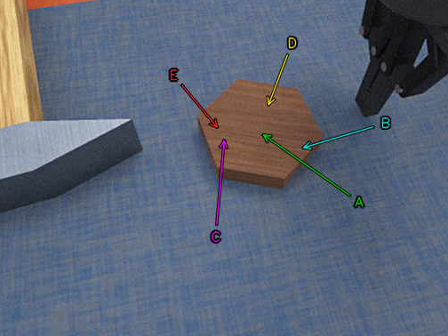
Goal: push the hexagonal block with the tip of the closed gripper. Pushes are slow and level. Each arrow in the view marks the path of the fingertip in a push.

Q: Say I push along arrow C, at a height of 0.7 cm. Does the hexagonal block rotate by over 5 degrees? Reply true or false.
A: true

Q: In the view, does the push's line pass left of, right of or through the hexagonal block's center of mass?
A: Left of it

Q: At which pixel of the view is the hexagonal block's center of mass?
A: (258, 131)

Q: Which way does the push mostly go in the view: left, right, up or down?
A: up
